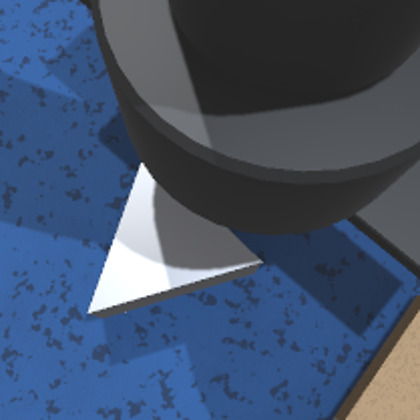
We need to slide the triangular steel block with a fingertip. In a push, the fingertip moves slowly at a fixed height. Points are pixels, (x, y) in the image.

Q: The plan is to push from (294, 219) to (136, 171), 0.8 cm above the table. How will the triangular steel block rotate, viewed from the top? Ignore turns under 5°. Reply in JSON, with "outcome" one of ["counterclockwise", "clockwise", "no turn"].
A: {"outcome": "counterclockwise"}
